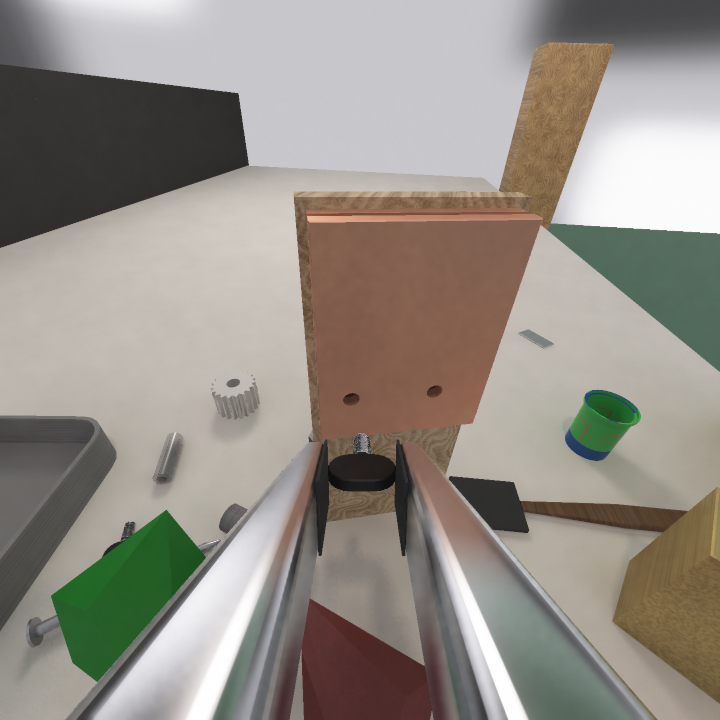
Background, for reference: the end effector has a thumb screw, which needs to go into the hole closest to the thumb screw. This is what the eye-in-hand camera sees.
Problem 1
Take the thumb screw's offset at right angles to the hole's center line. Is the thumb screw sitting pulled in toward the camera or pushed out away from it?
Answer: Pulled in toward the camera, 4 mm.
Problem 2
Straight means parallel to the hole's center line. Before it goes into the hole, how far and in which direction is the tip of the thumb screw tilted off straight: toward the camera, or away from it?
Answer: 24° away from the camera
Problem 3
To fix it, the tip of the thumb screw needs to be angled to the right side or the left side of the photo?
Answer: It needs to be angled to the left side.
